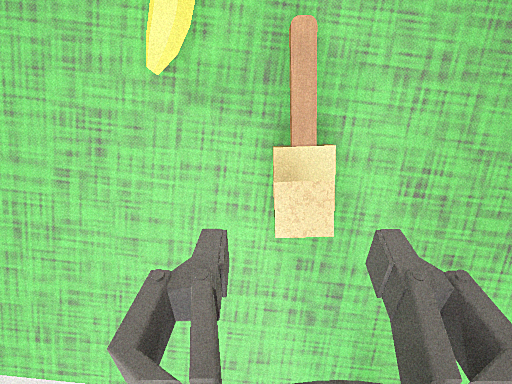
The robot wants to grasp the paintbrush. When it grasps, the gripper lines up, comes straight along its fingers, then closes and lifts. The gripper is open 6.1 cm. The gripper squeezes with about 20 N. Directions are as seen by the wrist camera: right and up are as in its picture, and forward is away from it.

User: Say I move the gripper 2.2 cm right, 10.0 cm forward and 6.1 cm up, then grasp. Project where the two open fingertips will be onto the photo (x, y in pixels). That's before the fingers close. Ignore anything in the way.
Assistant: (269, 141) and (352, 141)

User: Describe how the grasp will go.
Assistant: It's held firmly, and lifts cleanly.

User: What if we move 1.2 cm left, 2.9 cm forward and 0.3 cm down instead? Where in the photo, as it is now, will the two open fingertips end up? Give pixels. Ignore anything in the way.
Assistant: (210, 243) and (327, 243)

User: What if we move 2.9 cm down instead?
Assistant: (228, 313) and (369, 313)

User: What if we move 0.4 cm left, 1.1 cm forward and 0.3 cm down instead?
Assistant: (222, 248) and (353, 248)

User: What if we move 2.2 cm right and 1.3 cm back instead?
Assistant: (282, 251) and (438, 252)

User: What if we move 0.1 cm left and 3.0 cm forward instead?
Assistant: (230, 236) and (347, 237)

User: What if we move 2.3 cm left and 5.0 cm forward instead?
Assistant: (197, 232) and (301, 232)

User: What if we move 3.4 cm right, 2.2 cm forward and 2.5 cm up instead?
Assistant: (299, 189) and (421, 189)
